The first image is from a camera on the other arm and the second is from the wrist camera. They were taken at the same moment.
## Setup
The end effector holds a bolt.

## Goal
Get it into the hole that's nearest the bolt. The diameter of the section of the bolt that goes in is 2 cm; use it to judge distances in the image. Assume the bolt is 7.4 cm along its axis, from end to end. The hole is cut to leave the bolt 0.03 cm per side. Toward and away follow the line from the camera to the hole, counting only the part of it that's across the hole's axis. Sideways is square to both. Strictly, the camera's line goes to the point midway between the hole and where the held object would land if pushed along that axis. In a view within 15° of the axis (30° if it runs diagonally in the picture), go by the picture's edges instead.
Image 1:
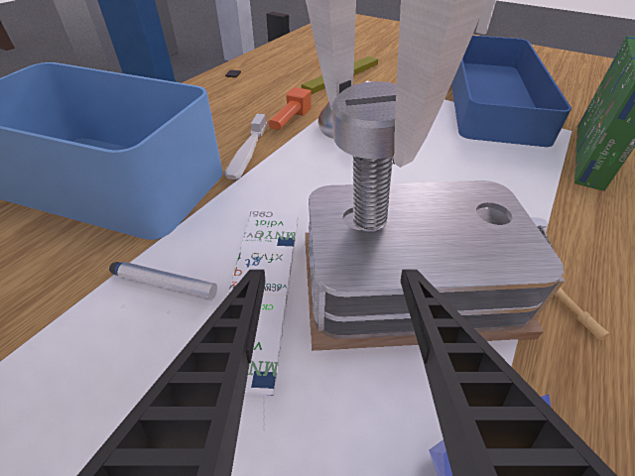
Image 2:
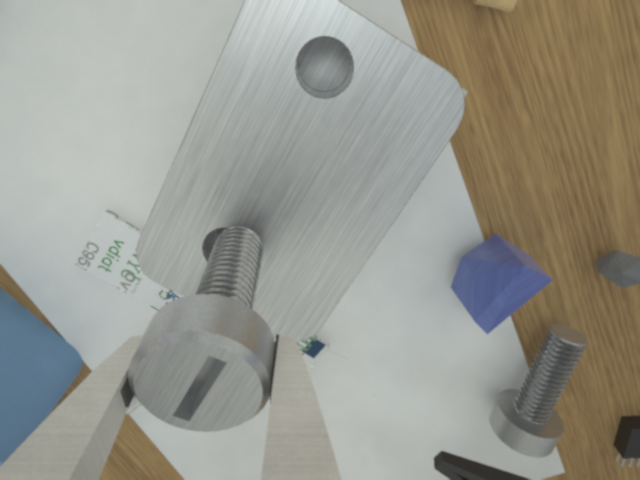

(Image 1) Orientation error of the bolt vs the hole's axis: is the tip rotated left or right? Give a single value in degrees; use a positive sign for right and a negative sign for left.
4
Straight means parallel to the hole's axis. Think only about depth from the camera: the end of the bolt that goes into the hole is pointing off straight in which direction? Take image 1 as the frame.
Away from the camera
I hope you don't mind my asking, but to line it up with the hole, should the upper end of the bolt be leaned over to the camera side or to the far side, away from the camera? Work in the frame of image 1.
Far side
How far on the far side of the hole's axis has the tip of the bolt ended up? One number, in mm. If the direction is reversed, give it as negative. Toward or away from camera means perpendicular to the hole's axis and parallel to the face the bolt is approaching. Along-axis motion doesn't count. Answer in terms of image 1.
-2.5
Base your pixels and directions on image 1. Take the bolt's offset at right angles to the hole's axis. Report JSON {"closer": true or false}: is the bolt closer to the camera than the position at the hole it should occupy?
{"closer": true}
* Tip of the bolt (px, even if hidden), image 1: [369, 220]
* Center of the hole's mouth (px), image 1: [360, 218]
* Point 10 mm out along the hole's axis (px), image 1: [361, 205]
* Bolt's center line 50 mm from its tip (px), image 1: [373, 147]
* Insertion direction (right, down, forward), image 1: [-0.01, 0.71, 0.70]
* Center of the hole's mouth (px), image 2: [227, 250]
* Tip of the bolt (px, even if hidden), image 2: [239, 246]
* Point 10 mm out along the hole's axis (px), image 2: [222, 261]
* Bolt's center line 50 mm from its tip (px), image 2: [216, 329]
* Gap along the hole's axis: 1.6 mm
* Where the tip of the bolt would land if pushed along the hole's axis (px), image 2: [240, 244]
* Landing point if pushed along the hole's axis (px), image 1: [369, 222]
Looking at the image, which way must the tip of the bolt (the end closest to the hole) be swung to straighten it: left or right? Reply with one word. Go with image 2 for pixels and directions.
right
